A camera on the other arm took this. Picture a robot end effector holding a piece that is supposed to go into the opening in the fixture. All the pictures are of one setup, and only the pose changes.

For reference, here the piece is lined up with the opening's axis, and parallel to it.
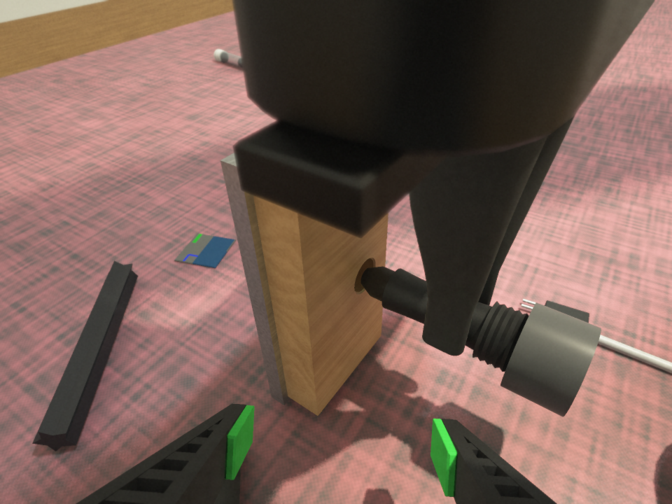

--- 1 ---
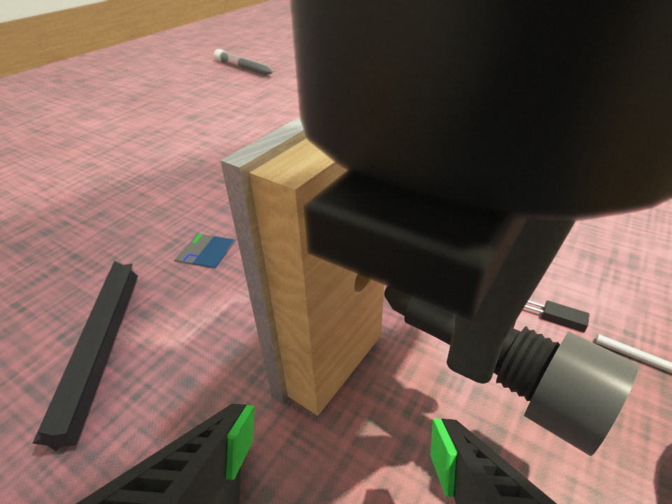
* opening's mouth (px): (365, 276)

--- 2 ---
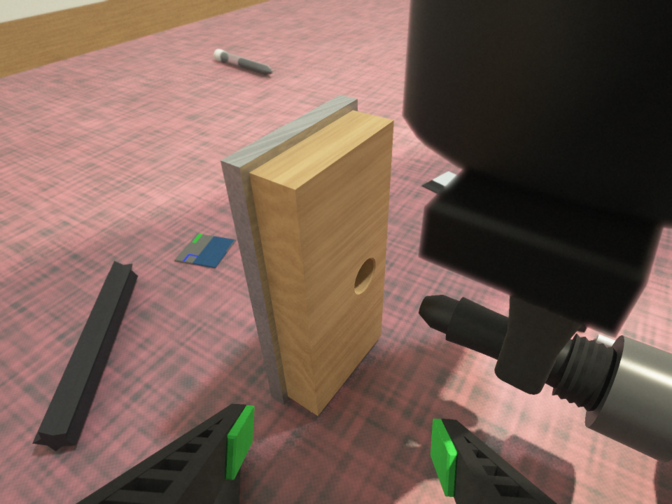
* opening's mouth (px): (365, 276)

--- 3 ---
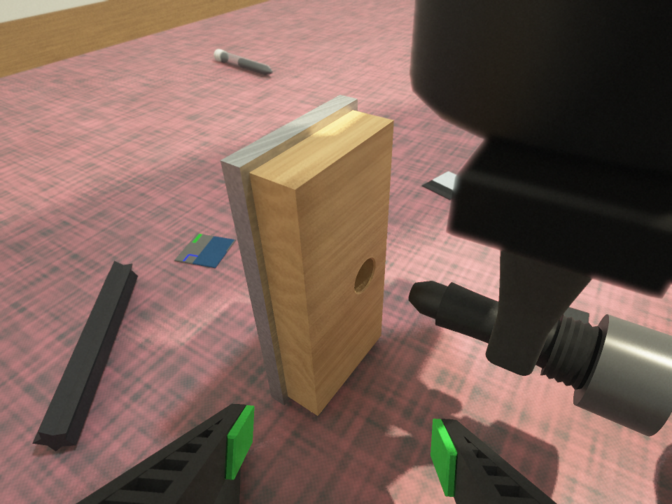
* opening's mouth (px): (365, 276)

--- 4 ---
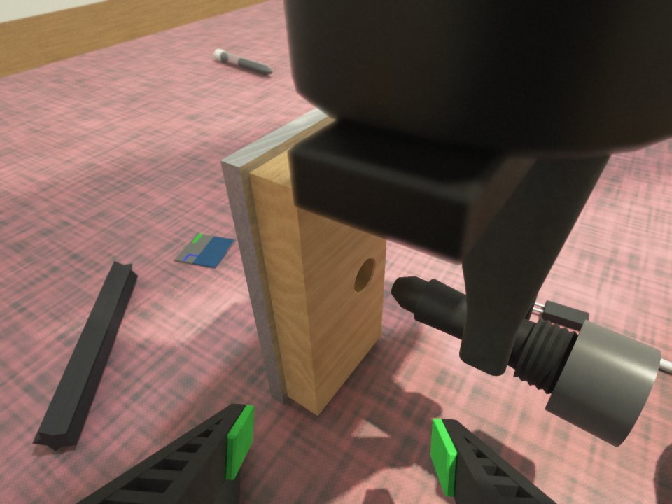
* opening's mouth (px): (365, 276)

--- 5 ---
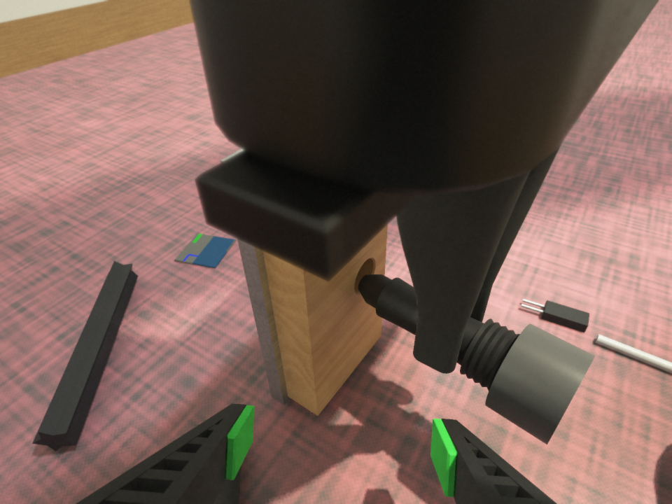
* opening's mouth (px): (365, 276)
